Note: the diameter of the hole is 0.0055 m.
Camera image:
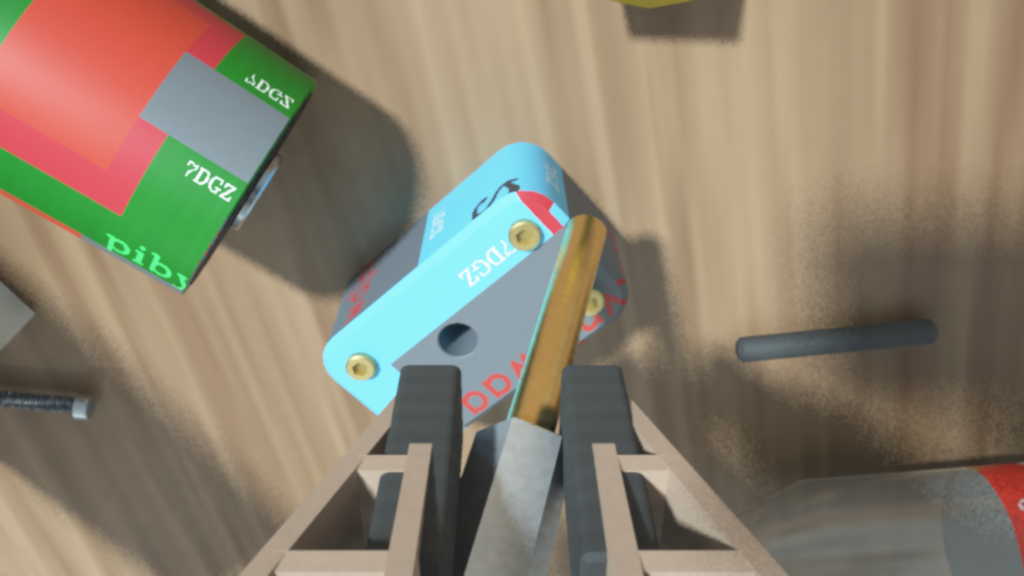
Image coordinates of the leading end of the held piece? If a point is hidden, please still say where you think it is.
(586, 230)

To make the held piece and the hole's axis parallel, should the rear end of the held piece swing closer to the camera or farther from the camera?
Closer

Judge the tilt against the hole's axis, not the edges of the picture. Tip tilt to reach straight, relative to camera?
15° away from the camera.

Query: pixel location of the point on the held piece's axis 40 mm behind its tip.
(511, 495)

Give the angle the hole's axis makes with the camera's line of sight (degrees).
32°

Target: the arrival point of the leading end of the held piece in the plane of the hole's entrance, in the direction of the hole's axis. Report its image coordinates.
(585, 222)

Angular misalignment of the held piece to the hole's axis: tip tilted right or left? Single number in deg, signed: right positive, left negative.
15

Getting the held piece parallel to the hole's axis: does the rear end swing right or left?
Right

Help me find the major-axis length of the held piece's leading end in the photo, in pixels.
40 px

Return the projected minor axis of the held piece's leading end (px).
30 px

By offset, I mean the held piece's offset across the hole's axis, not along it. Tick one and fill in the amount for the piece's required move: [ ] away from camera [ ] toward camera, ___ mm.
Away from camera, 17.6 mm

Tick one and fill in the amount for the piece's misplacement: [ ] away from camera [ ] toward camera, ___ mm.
Toward camera, 17.6 mm

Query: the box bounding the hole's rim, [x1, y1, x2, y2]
[438, 324, 477, 357]

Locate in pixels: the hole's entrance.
(458, 340)

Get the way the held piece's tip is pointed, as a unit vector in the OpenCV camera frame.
[0.25, -0.69, 0.68]

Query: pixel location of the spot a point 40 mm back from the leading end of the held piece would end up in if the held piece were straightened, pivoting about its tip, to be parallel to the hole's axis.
(625, 424)

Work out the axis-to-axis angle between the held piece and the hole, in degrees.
21°
